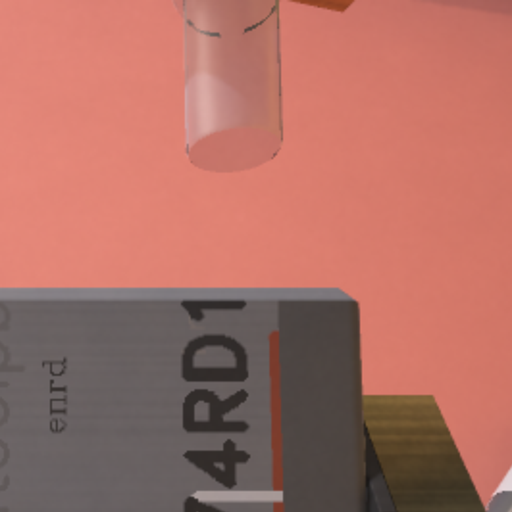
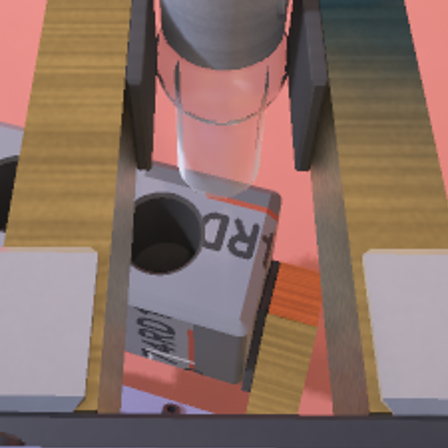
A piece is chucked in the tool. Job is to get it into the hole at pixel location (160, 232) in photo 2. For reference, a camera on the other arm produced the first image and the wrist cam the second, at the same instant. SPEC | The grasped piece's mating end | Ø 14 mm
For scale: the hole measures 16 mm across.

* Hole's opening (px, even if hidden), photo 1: (168, 315)
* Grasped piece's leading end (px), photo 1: (233, 151)
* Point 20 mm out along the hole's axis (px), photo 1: (166, 178)
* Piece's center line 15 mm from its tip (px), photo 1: (231, 55)
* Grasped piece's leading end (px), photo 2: (218, 163)
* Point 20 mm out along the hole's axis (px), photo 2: (156, 182)
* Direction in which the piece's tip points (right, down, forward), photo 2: [0.01, 0.64, 0.77]
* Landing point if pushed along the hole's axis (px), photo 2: (216, 229)
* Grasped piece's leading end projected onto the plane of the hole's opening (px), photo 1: (237, 321)

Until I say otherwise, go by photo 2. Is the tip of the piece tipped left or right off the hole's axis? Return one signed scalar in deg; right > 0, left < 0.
0.0

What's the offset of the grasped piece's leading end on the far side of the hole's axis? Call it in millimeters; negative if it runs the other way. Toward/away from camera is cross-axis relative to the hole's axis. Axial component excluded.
+0.1

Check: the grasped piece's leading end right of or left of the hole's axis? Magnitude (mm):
11.1 mm right

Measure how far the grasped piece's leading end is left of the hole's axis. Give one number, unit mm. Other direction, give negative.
-11.1
